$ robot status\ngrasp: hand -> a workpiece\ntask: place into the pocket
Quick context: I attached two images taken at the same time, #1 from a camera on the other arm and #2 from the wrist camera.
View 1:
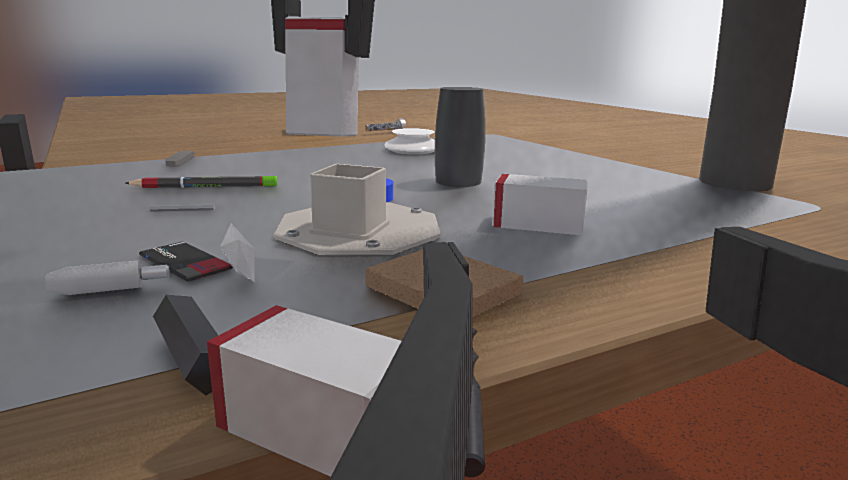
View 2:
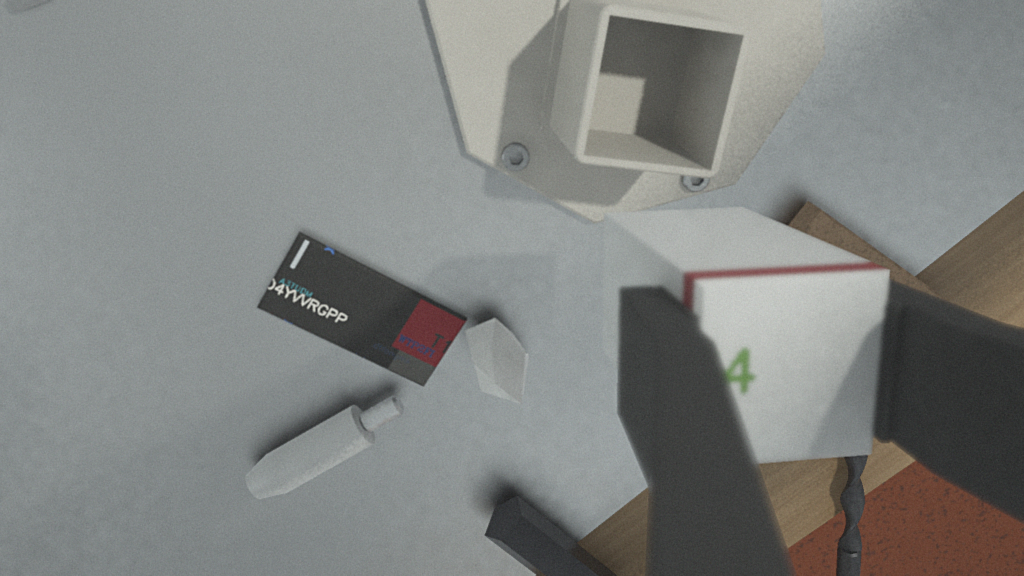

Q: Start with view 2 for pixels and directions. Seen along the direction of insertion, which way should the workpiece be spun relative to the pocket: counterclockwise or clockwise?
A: It should be spun clockwise.

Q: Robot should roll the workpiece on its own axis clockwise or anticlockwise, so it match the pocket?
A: clockwise

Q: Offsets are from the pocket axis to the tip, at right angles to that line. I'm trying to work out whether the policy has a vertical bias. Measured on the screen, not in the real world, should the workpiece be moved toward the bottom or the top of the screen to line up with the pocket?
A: Top

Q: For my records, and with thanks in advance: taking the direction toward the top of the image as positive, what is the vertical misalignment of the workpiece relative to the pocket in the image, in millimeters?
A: -28.9 mm

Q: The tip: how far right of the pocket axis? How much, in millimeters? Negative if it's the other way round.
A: -3.2

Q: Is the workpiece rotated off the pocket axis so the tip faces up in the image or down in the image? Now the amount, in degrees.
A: Down, 8°

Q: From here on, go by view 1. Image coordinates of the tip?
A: (322, 135)

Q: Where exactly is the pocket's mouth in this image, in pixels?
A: (348, 170)

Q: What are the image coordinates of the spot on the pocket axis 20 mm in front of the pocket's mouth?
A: (348, 131)

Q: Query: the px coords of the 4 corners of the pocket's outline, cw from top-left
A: (313, 173), (337, 164), (382, 168), (361, 178)

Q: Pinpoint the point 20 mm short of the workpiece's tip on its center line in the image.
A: (323, 90)

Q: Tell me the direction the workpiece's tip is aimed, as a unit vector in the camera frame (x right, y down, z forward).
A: [-0.04, 0.98, 0.18]

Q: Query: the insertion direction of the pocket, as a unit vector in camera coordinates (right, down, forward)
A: [-0.02, 0.95, 0.32]

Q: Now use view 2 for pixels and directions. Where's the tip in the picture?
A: (670, 277)

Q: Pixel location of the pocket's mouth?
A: (662, 96)

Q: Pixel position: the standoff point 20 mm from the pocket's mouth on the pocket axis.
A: (696, 117)

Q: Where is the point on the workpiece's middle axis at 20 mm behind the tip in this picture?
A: (708, 308)

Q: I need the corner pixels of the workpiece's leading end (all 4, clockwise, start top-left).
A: (607, 216), (735, 211), (729, 335), (606, 343)

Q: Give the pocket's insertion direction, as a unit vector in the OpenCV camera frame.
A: [-0.13, -0.39, 0.91]

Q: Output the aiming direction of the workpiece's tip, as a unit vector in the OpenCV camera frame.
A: [-0.13, -0.26, 0.96]

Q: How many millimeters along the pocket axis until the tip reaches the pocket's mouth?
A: 22.3 mm

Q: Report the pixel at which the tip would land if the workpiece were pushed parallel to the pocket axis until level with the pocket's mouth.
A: (638, 237)

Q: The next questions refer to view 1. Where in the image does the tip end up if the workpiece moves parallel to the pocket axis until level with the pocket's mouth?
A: (324, 182)
